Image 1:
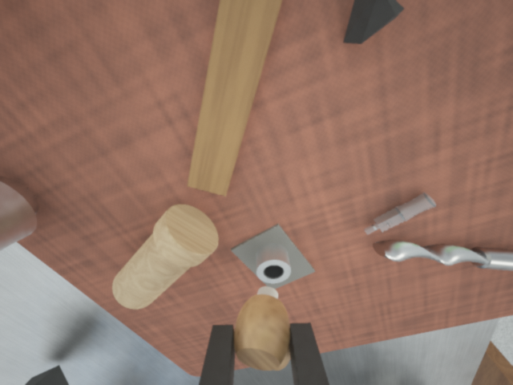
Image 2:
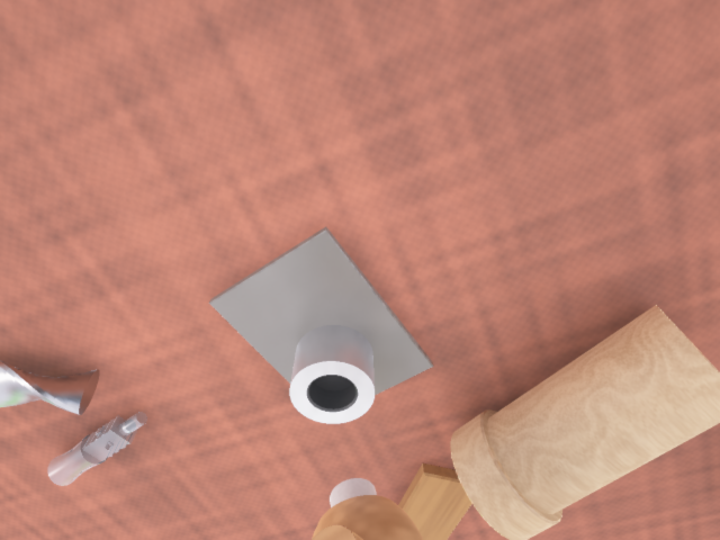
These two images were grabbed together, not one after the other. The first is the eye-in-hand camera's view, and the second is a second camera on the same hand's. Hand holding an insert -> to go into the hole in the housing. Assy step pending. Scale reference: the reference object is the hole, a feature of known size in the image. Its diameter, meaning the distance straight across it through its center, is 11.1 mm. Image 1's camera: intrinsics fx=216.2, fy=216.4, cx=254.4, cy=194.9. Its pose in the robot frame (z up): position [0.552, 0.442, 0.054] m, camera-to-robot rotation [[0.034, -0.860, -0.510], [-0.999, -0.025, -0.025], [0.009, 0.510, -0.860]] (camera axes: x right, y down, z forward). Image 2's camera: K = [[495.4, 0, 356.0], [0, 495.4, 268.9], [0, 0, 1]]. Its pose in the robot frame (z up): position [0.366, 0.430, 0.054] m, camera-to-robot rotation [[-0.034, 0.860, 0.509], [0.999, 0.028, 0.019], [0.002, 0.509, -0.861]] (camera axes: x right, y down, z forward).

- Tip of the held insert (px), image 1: (268, 292)
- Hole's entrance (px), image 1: (273, 272)
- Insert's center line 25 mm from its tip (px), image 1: (259, 350)
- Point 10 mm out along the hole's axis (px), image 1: (275, 287)
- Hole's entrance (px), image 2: (332, 393)
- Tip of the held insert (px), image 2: (352, 493)
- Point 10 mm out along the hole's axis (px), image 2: (330, 427)
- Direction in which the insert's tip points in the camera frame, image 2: [-0.20, -0.49, 0.85]
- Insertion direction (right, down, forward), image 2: [0.00, -0.51, 0.86]
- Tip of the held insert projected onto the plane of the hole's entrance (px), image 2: (352, 420)
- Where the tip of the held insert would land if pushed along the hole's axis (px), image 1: (265, 261)
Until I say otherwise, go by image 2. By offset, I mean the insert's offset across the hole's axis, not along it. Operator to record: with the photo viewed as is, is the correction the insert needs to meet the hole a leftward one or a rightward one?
Leftward
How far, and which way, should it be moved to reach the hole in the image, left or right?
5.0 mm left
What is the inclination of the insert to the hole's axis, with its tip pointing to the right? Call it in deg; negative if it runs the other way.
-11
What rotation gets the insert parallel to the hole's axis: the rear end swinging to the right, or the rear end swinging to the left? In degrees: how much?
Left, 11°
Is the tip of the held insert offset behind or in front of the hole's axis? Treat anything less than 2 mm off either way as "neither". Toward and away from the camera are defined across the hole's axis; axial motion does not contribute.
Behind
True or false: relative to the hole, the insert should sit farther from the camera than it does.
False
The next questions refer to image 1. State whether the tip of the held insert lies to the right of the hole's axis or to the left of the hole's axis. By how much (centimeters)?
Left, 0.39 cm
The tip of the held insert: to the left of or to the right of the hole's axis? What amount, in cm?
Left, 0.39 cm
